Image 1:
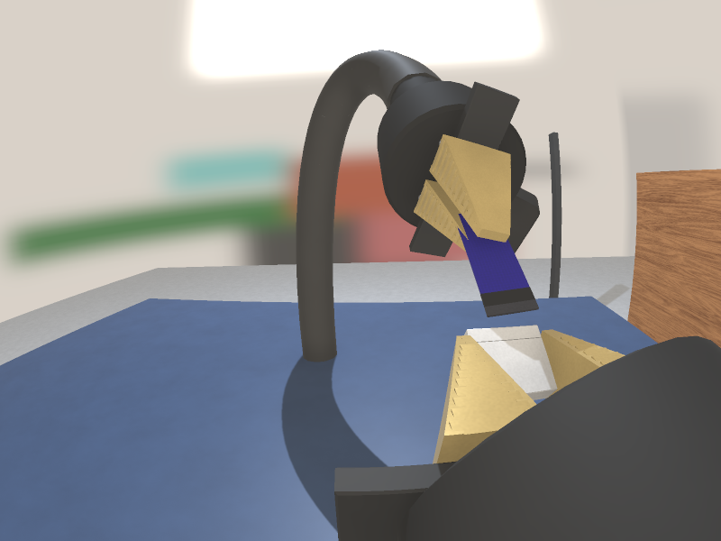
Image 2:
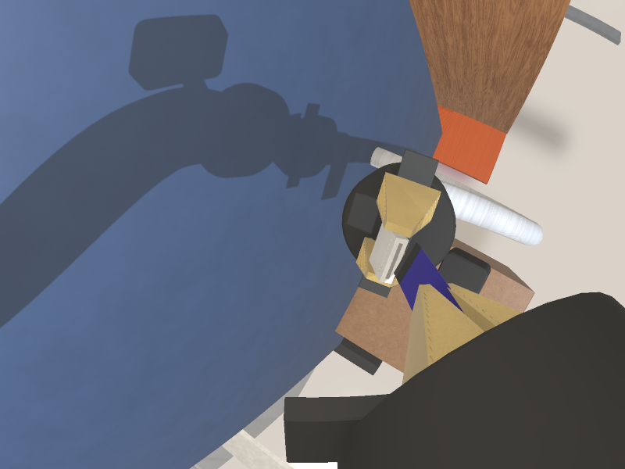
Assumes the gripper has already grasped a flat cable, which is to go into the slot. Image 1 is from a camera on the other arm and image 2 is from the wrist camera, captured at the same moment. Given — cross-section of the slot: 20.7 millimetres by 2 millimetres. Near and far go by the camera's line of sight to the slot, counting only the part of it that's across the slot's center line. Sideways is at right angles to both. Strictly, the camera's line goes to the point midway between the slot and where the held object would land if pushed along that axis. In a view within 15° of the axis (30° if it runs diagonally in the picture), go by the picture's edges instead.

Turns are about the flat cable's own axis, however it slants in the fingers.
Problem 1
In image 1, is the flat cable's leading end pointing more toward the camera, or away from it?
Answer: toward
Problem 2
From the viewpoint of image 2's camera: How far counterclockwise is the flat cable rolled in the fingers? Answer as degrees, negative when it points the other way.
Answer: -21
